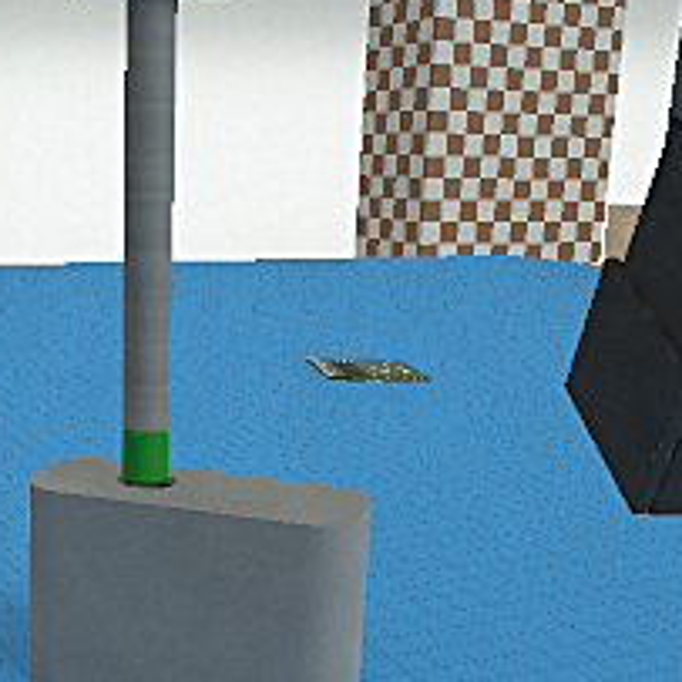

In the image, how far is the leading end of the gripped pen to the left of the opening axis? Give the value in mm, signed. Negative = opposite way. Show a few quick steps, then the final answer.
Bottom at [145, 480], opening at [147, 480]
Gap along the axis ≈ 0.2 mm
Pushed straight in, it lands at [145, 481]
Its miss has a component of 2.1 px to the left
Scale that way ≈ 4.92 px/mm
Offset = 2.1 / 4.92 = 0.4 mm
Final answer: 0.4
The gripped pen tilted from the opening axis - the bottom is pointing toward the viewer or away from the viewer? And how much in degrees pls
0°
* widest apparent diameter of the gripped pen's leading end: 38 px
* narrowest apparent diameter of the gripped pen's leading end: 10 px
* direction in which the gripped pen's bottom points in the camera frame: [0.00, 0.98, 0.20]
